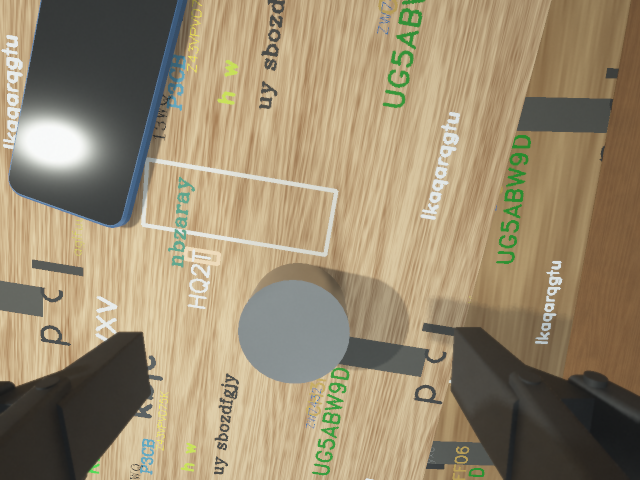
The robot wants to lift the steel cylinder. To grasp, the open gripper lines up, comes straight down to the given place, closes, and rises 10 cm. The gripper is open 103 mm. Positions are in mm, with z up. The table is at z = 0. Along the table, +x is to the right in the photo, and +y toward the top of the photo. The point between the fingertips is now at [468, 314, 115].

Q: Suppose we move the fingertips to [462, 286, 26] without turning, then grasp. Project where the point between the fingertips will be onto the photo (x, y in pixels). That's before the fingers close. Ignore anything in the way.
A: [300, 323]

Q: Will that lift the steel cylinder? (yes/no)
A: yes

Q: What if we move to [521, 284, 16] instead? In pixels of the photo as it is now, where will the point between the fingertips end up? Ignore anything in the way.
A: [394, 320]

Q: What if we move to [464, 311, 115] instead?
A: [286, 369]

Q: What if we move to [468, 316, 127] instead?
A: [295, 377]

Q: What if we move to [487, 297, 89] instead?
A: [349, 365]

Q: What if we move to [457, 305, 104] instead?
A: [272, 367]

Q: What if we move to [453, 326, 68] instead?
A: [274, 282]

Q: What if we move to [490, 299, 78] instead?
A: [354, 348]
